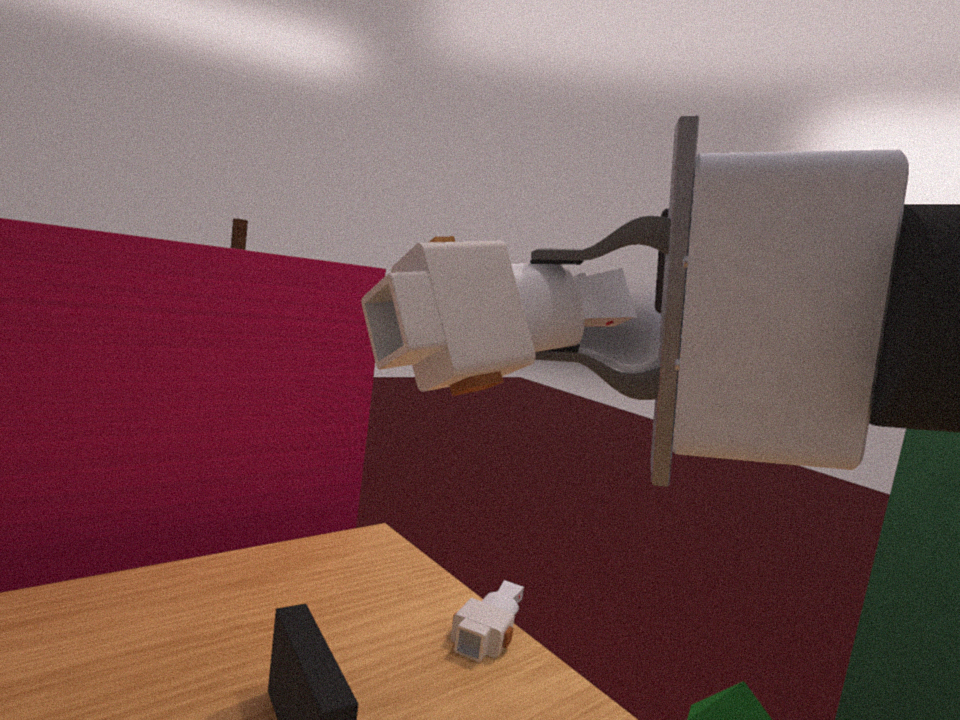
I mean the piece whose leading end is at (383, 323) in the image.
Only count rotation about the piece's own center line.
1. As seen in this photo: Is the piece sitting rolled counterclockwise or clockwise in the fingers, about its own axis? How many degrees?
Counterclockwise, 26 degrees
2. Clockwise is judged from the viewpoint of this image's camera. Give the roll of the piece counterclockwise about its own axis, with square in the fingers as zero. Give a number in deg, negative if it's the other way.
26
